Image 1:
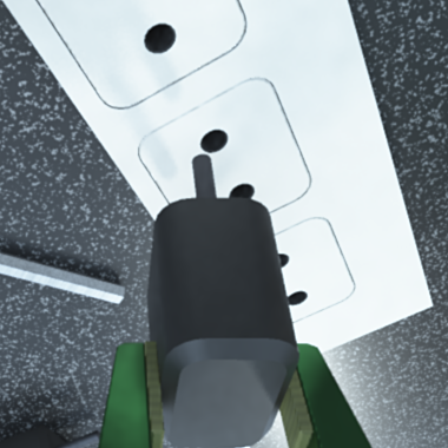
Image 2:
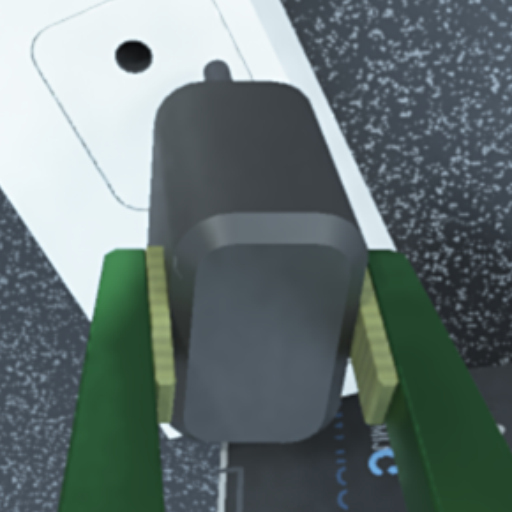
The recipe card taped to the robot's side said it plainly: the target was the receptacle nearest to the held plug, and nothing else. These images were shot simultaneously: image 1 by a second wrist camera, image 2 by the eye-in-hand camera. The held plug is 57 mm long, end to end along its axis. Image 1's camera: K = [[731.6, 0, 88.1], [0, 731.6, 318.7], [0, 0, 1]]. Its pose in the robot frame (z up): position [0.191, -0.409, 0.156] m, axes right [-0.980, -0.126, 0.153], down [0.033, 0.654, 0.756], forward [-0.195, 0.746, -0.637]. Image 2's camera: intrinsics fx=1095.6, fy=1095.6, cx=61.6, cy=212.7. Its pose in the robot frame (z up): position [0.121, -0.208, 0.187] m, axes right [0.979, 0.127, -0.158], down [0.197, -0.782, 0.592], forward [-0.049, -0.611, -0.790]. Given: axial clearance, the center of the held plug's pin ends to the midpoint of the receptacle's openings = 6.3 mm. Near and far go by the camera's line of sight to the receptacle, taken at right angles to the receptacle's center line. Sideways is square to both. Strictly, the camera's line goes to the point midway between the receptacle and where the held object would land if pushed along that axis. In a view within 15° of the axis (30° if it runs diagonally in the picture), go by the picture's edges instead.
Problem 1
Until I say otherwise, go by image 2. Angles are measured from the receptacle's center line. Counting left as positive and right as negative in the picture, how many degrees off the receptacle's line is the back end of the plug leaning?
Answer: -9°

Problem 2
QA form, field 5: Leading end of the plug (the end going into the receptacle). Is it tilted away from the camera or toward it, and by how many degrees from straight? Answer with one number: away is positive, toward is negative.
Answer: 3°

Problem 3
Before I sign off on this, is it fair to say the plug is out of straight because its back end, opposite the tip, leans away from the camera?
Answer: No

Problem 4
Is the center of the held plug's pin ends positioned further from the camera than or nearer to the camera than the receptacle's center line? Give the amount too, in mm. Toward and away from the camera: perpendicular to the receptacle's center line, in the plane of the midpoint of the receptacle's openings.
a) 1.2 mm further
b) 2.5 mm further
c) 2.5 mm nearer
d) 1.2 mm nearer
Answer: d

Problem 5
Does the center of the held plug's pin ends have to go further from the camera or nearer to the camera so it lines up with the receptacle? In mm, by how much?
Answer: Further, 1.2 mm

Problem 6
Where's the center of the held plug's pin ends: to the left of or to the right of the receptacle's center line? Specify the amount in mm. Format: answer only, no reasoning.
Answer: Right, 9.3 mm

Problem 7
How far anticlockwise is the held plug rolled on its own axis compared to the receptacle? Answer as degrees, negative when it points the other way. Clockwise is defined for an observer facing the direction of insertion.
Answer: -29

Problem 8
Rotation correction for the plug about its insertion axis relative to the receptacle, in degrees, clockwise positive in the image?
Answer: -29

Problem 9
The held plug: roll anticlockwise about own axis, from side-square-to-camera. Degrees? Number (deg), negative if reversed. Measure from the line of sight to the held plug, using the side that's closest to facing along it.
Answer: -15
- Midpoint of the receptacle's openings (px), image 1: (228, 168)
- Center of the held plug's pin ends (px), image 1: (196, 191)
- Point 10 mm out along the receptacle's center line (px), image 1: (240, 195)
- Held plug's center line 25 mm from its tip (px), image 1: (206, 274)
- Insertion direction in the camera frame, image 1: [-0.15, -0.76, 0.64]
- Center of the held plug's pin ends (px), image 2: (211, 121)
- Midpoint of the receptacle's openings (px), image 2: (158, 101)
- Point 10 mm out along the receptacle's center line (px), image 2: (153, 132)
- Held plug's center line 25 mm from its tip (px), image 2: (230, 204)
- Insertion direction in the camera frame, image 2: [0.16, -0.59, 0.79]
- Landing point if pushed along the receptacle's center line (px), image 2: (213, 102)
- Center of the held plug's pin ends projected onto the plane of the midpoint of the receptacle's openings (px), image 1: (189, 174)
